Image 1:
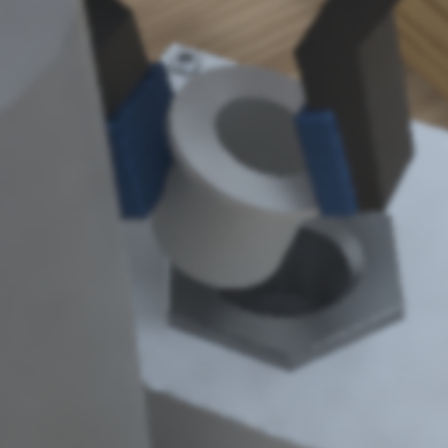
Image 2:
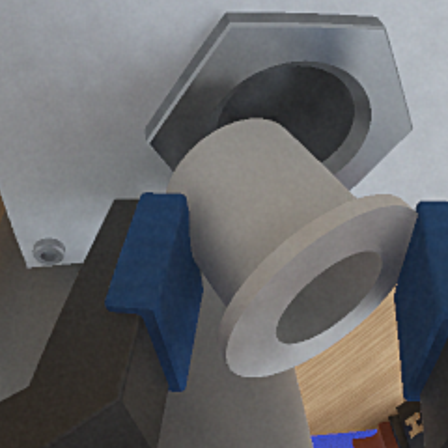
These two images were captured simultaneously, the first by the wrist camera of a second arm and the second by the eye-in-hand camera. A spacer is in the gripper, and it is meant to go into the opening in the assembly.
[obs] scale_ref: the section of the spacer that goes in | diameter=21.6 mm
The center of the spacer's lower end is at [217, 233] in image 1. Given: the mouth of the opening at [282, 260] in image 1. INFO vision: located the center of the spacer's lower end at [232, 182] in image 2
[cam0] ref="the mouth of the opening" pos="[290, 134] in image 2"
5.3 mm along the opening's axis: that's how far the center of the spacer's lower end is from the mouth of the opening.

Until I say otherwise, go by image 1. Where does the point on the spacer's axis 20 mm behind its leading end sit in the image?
[257, 151]
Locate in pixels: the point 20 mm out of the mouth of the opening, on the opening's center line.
[284, 166]
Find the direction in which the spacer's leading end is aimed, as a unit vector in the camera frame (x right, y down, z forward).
[-0.34, 0.60, 0.72]
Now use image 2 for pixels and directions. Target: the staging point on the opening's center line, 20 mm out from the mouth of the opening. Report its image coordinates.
[332, 236]
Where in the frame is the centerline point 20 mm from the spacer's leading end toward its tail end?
[314, 280]
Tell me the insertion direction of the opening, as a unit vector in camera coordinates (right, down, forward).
[-0.22, -0.75, 0.62]
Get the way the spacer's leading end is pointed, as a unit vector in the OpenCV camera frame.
[-0.53, -0.64, 0.55]
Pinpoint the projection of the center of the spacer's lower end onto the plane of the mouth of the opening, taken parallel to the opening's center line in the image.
[226, 158]
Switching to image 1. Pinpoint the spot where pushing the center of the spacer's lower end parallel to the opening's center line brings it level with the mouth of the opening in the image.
[217, 257]
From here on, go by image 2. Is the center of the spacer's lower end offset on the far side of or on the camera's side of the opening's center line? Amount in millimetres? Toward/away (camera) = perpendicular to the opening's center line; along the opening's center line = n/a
Far side, 0.5 mm
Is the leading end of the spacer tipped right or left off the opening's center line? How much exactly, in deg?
Left, 19°
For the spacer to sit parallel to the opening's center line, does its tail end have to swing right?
No
